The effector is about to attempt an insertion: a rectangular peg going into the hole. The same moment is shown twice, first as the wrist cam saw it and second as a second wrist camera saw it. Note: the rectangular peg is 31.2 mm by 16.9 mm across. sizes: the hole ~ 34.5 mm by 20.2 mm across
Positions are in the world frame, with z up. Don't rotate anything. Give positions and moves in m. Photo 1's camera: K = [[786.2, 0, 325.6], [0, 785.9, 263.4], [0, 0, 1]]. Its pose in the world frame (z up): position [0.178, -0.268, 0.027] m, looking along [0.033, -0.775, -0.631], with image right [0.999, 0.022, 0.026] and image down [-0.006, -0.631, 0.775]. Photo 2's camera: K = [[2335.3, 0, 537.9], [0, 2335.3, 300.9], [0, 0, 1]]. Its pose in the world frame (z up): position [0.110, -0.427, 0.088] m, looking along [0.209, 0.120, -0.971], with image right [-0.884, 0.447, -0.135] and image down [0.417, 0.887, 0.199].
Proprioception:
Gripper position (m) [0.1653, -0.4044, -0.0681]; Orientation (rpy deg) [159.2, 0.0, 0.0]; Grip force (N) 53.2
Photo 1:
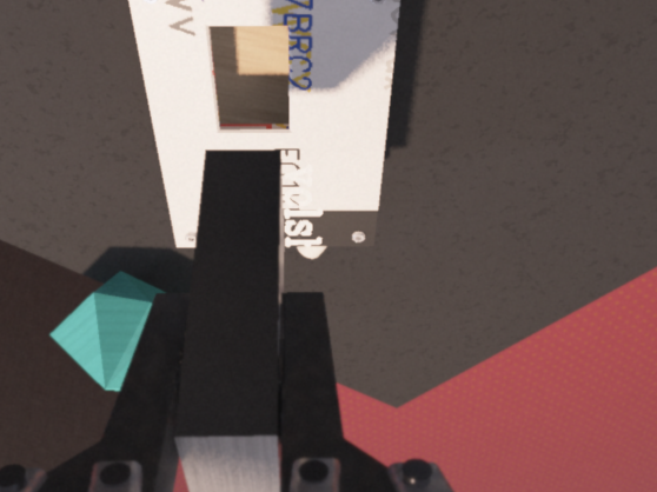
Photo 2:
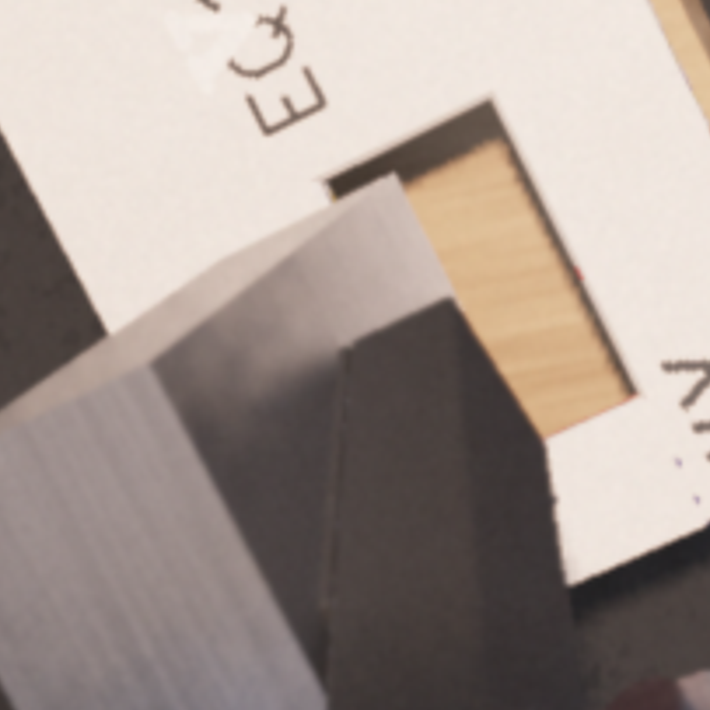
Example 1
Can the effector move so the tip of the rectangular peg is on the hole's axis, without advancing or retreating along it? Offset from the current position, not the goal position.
[-0.0003, 0.0010, 0.0000]
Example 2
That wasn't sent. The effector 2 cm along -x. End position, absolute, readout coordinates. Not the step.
[0.1453, -0.4044, -0.0681]
